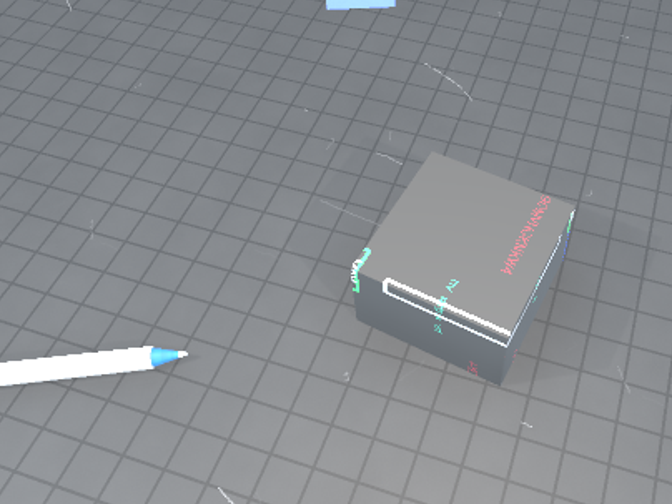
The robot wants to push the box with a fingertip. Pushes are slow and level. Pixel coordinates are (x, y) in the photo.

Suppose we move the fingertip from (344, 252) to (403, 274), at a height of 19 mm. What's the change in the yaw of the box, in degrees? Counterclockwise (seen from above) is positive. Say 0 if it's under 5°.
15

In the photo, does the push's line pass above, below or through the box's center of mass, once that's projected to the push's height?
Below it

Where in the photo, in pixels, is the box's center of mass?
(464, 263)

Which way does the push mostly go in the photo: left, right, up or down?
right
